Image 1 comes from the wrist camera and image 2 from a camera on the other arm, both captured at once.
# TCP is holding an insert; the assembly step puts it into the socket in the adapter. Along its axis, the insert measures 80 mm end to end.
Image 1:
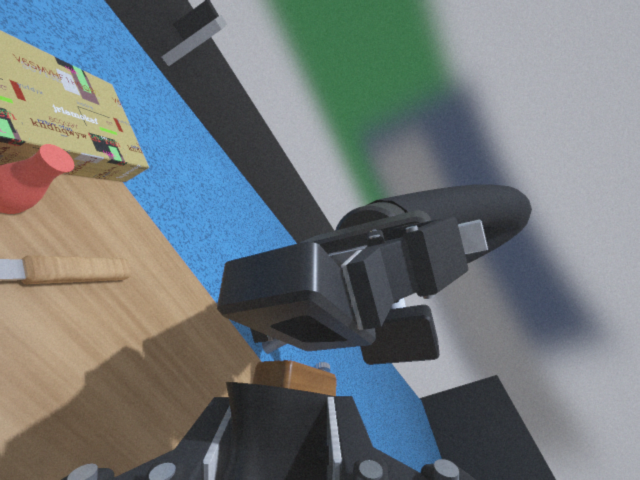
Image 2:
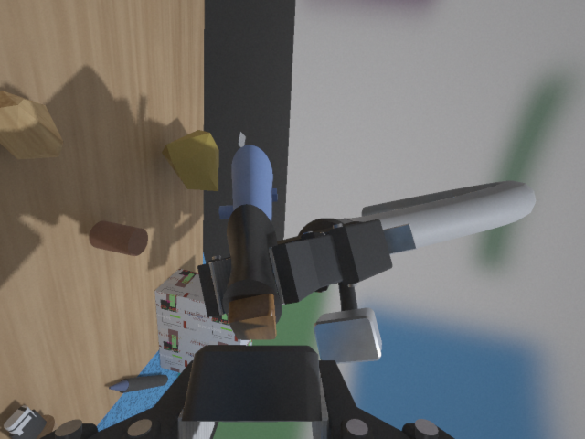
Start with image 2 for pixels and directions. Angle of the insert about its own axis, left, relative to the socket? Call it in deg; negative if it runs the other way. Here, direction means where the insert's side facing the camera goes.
-1

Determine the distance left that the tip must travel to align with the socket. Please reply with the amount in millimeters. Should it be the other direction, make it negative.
-4

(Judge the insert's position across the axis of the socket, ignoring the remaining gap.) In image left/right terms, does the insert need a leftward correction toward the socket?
No

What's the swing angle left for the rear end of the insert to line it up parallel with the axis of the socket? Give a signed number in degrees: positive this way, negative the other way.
-5
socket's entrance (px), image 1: (308, 332)
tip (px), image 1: (296, 367)
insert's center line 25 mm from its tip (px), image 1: (285, 463)
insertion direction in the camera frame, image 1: [0.00, -0.85, 0.53]
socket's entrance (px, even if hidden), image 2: (264, 363)
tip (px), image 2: (254, 330)
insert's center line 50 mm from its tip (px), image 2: (253, 220)
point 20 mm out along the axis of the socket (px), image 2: (267, 305)
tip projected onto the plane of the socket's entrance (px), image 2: (251, 363)
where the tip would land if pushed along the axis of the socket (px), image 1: (297, 334)

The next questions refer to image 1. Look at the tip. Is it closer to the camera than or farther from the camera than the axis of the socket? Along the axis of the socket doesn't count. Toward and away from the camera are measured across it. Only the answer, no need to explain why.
farther
